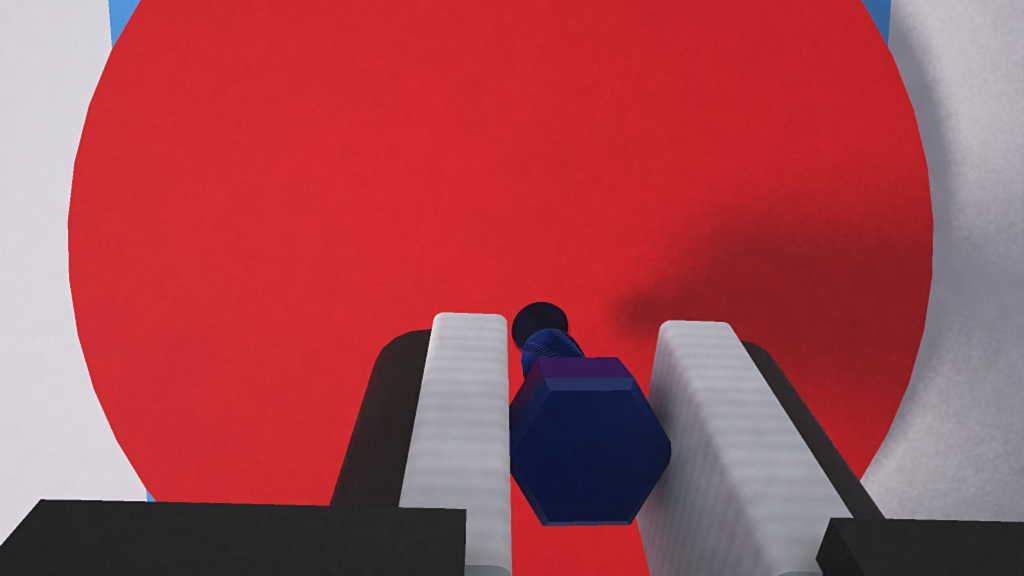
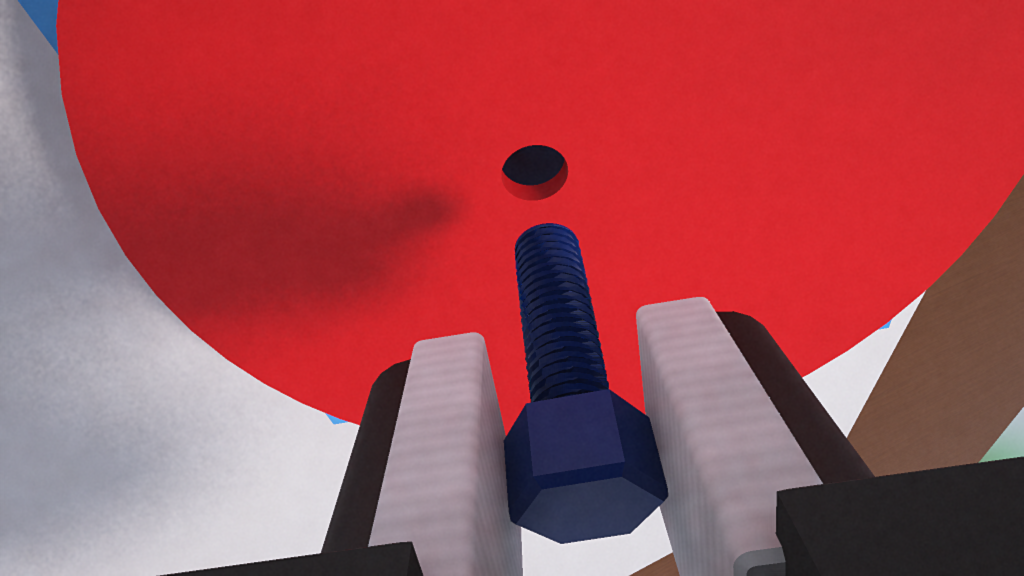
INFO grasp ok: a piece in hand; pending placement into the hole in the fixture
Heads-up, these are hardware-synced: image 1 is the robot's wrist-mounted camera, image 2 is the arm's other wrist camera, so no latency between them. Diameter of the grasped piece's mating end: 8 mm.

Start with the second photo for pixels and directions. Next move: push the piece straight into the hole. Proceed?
Yes. It's lined up and straight, so push it straight in.
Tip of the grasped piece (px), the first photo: x=550, y=356
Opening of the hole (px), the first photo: x=541, y=331
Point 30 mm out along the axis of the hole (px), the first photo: x=562, y=385
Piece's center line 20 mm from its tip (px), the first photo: x=569, y=404
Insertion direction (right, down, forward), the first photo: [-0.03, -0.13, 0.99]
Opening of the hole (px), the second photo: x=534, y=173
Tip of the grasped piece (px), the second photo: x=546, y=246
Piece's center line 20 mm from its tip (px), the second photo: x=568, y=382
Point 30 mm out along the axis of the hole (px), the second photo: x=562, y=342
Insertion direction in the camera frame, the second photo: [-0.07, -0.71, 0.70]
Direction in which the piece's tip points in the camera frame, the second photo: [-0.07, -0.71, 0.70]
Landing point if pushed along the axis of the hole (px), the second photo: x=534, y=171
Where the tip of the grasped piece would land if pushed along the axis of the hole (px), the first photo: x=541, y=333
